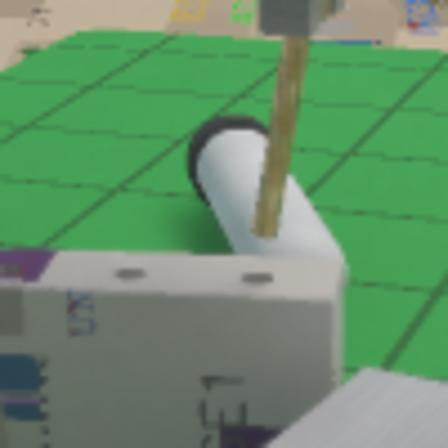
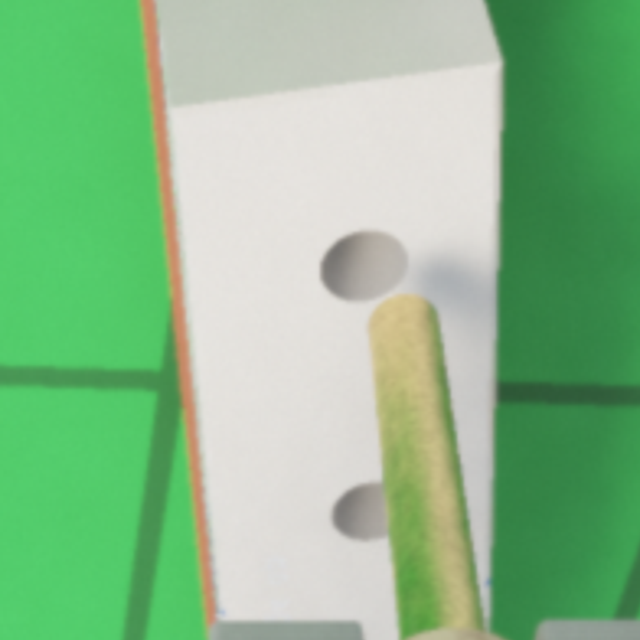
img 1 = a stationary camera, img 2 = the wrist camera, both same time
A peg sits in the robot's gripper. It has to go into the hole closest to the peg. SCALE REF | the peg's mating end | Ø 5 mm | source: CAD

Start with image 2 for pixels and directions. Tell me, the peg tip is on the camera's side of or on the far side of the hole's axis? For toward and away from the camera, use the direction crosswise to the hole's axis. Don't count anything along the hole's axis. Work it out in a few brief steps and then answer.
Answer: Image 2: tip at (403, 325), hole at (363, 266)
Image 1: tip at (264, 234), hole at (257, 278)
Let g be the gap along the axis, d the offset away from image 2's camera, and s the offset to the right in image 2
s ≈ 1.9 mm
In image 2 it looks 4.7 mm out along the axis: 0.61 g + 0.79 d - 0.01 s = 4.7
In image 1 it looks 8.3 mm out along the axis: 0.94 g - 0.01 d - 0.35 s = 8.3
Solving: g = 9.5 mm, d = -1.4 mm
=> Camera's side

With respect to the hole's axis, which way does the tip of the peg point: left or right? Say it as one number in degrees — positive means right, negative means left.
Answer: +3

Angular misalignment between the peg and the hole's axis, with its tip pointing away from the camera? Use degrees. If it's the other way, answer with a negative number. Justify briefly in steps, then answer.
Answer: If it were straight, the peg would be seen about 39° from end-on
It's seen about 30° from end-on
Its rear end leans 39 - 30 = 9° towards the camera, so its tip points away from the camera
=> +9

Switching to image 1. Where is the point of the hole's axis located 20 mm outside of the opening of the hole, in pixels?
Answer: (256, 179)

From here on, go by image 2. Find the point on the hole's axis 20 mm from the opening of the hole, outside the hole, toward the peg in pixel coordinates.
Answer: (400, 442)

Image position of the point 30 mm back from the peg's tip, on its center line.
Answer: (433, 569)

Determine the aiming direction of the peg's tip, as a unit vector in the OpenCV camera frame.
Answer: [0.09, -0.63, 0.77]

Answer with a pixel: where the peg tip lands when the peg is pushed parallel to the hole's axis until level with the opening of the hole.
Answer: (385, 245)

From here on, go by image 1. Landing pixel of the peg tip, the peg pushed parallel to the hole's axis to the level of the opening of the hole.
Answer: (264, 281)
